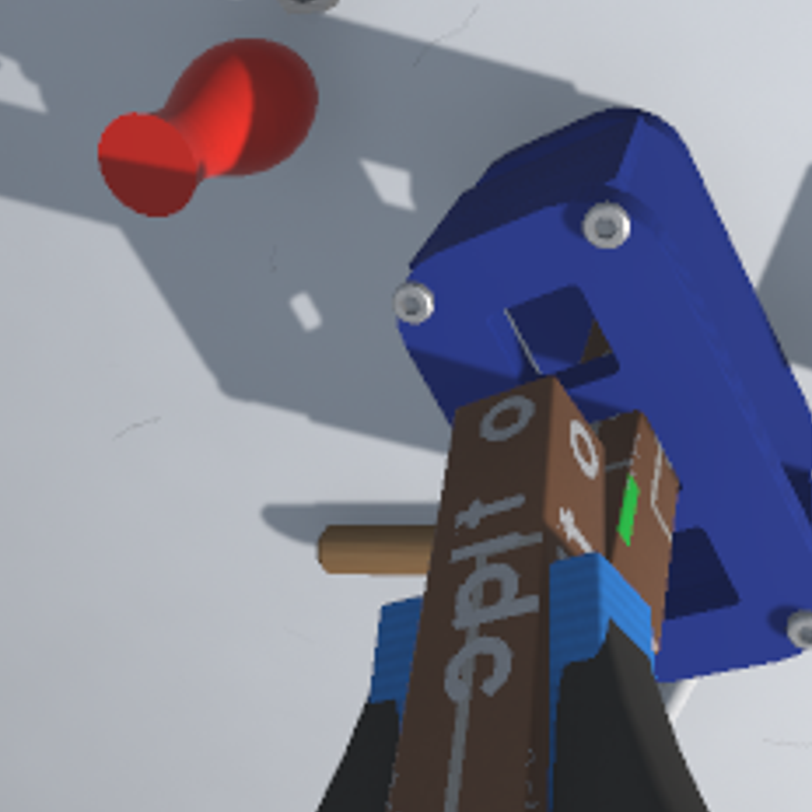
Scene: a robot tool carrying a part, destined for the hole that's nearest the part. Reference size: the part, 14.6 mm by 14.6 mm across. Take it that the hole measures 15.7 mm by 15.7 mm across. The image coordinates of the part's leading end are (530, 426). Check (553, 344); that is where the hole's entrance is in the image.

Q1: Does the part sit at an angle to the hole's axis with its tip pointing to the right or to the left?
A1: Left
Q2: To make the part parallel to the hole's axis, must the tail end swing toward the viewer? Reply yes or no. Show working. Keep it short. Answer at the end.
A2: If it were straight, the part would be seen about 34° from end-on
It's seen about 45° from end-on
Its tail end leans 45 - 34 = 11° away from the viewer, so its tip points toward the viewer
Answer: Yes
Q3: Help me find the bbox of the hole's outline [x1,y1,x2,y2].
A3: [483, 282, 623, 402]
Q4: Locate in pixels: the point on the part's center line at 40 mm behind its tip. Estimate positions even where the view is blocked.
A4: (504, 715)
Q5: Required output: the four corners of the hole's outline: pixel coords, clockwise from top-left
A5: (483, 317), (577, 282), (623, 371), (530, 402)
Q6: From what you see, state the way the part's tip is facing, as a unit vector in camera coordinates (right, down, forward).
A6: [0.14, -0.59, 0.80]
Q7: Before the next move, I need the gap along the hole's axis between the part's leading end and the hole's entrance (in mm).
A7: 23.4 mm
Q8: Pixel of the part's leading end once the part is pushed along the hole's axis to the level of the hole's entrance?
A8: (560, 343)
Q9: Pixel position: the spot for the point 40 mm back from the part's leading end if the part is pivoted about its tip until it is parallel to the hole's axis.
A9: (449, 648)
